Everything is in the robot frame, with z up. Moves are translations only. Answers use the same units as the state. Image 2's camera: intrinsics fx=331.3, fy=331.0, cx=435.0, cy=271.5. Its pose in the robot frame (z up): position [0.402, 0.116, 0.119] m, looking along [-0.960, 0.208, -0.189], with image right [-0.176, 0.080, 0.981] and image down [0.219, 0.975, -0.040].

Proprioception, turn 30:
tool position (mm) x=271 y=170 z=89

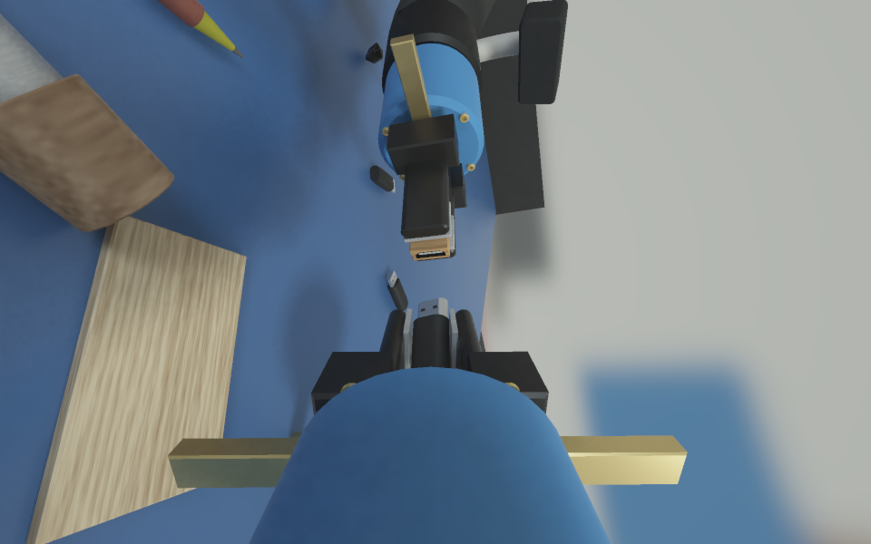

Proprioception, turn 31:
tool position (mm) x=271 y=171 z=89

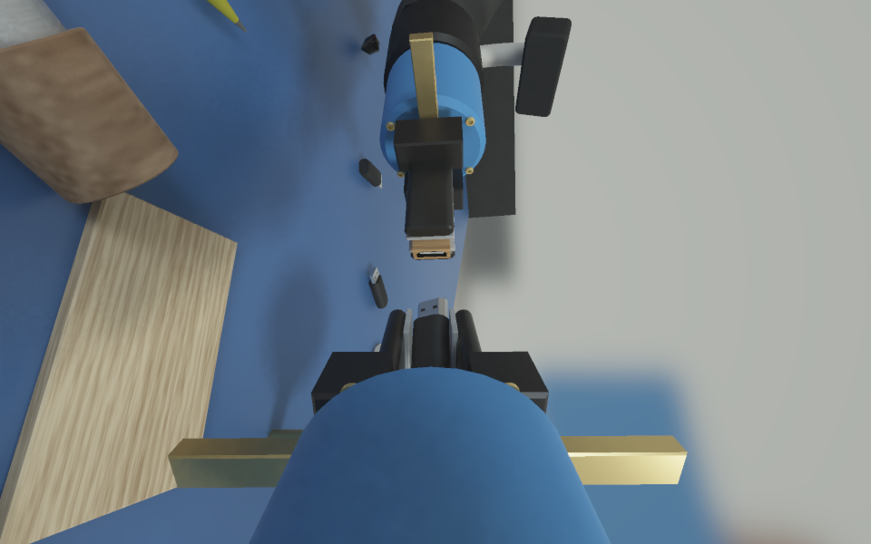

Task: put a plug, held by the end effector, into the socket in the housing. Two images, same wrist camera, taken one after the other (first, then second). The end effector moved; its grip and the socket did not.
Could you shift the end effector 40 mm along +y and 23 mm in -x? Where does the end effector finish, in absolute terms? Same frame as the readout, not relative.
x=248 y=211 z=89
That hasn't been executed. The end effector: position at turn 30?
x=271 y=170 z=89
